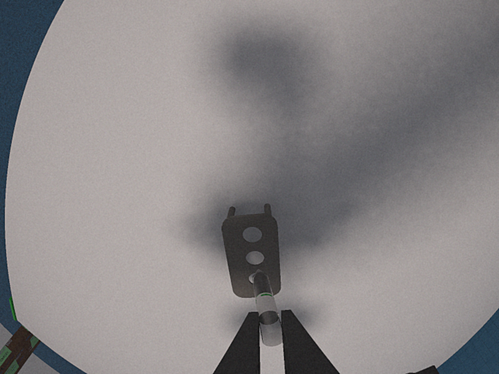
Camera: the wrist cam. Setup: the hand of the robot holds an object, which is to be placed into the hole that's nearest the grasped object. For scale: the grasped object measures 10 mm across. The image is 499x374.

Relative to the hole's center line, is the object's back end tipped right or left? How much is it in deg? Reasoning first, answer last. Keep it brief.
Tip at [258, 270]
50 mm back along its center line: [270, 325]
If it were straight, that would be at [259, 331]
The difference has a component of 11.1 px right
At about 2.12 px/mm, that's 11.1 / 2.12 = 5.2 mm
Its back end leans asin(5.2 / 50) = 6° that way, so its tip points left
Answer: right, 6°

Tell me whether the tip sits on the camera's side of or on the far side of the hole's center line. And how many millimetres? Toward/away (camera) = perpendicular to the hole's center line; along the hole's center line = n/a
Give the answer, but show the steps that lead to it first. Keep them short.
Tip at [258, 270], hole at [254, 258]
Gap along the axis ≈ 17.4 mm
Pushed straight in, it lands at [258, 256]
Its miss has a component of 2.6 px towards the camera
Scale that way ≈ 1.15 px/mm
Offset = 2.6 / 1.15 = 2.3 mm
Answer: camera's side, 2.3 mm

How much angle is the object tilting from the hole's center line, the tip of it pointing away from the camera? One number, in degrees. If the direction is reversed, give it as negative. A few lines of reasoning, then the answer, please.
Tip at [258, 270]
50 mm back along its center line: [270, 325]
If it were straight, that would be at [259, 331]
The difference has a component of 4.9 px towards the camera
At about 1.25 px/mm, that's 4.9 / 1.25 = 3.9 mm
Its back end leans asin(3.9 / 50) = 4° that way, so its tip points away from the camera
Answer: 4

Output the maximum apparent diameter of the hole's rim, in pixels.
18 px

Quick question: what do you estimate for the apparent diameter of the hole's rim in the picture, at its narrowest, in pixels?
15 px

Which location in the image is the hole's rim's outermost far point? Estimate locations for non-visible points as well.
[255, 266]

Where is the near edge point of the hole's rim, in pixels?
[254, 251]

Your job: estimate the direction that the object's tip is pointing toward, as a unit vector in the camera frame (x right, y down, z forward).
[-0.08, -0.21, 0.97]

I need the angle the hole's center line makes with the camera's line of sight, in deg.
35°

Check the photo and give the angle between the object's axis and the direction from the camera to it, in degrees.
34°

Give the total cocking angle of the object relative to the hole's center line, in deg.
8°

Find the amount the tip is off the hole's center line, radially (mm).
3.3 mm
